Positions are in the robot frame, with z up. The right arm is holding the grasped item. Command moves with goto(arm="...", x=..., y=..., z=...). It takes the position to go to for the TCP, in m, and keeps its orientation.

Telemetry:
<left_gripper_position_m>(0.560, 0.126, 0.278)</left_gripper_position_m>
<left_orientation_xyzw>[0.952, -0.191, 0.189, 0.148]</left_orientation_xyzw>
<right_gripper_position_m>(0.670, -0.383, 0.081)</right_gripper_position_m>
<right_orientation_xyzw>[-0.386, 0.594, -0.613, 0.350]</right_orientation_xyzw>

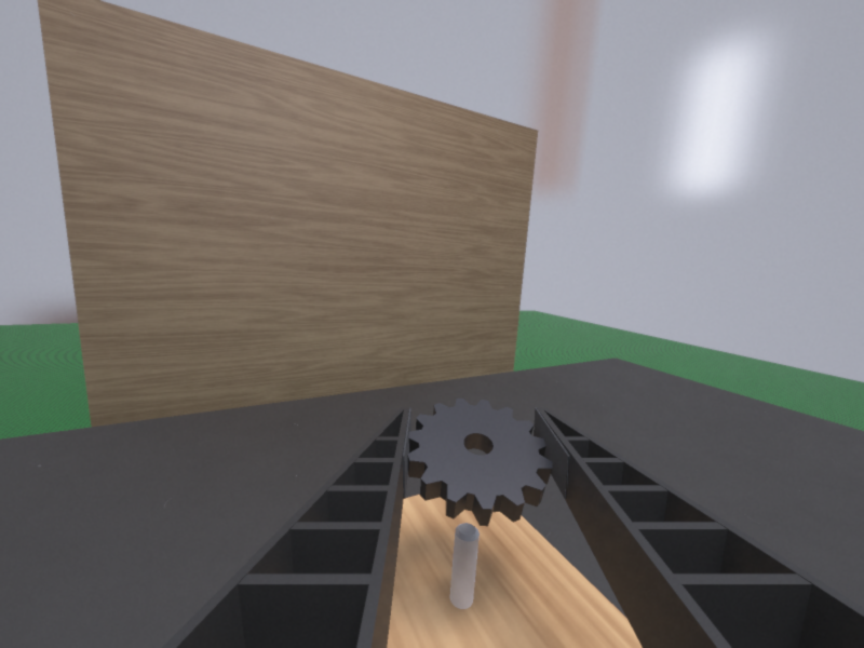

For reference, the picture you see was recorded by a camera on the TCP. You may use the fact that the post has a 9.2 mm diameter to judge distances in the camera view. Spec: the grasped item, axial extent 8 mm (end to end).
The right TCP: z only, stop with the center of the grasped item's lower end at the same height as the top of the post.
goto(arm="right", x=0.670, y=-0.383, z=0.054)
